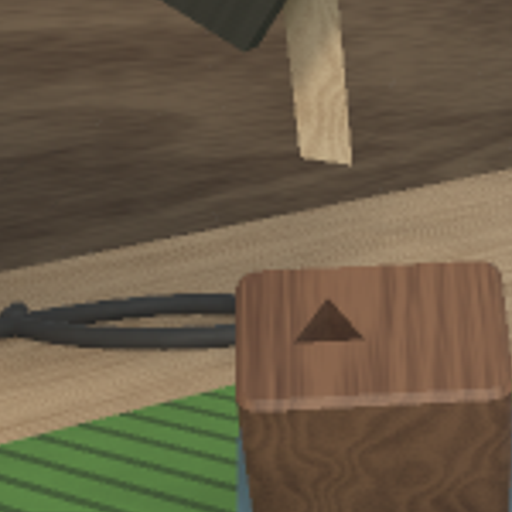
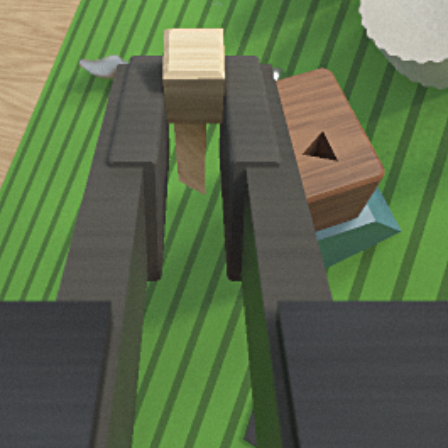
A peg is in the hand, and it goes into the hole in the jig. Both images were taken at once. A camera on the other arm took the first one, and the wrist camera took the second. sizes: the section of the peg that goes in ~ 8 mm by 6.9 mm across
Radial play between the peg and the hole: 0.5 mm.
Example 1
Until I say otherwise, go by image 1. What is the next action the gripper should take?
Twist the peg 18.1° anticlockwise, as seen from its tail end. Move the peg 2.2 mm to the left and 35.2 mm nearer to the camera. Then guide it straight in.
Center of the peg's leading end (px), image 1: (330, 151)
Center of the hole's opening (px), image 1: (328, 326)
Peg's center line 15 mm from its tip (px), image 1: (322, 68)
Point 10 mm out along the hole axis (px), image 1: (324, 273)
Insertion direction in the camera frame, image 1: [-0.02, 0.62, 0.78]
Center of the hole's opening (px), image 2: (321, 148)
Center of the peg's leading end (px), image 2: (196, 180)
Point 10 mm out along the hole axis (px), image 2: (327, 131)
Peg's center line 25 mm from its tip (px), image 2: (195, 138)
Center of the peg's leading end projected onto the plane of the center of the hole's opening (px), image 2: (196, 182)
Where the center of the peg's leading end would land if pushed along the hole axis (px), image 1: (331, 157)
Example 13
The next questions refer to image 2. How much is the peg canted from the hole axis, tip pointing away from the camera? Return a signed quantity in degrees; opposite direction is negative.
+1.4
